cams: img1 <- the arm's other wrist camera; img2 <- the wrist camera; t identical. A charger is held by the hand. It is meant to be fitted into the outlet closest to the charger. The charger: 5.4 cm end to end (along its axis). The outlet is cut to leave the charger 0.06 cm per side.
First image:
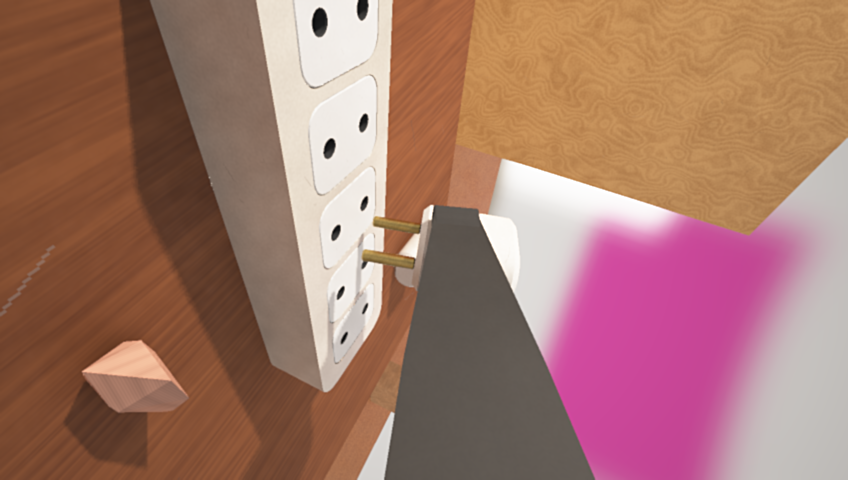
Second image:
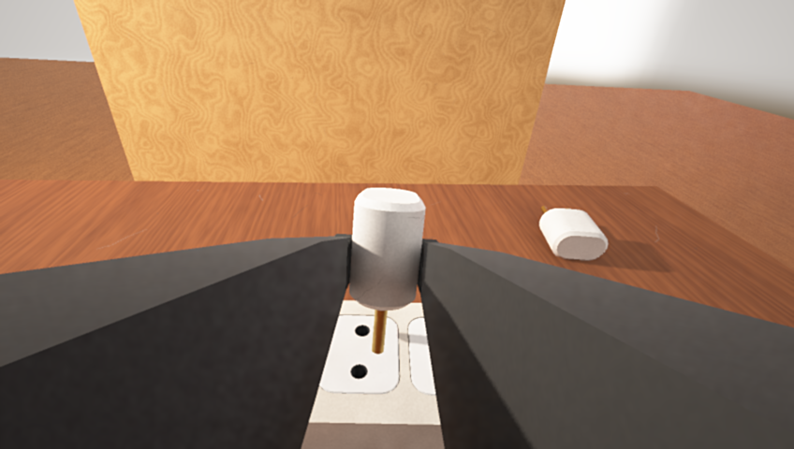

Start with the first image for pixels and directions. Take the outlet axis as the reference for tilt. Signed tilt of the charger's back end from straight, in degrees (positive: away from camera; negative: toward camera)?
+14.3°
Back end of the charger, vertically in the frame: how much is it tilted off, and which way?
11.8°, up
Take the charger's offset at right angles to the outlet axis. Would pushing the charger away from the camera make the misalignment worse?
Yes
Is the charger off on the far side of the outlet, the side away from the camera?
Yes
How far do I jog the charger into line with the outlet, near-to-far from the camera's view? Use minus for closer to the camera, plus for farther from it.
-4.7 mm
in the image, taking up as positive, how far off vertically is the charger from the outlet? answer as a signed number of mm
-4.3 mm
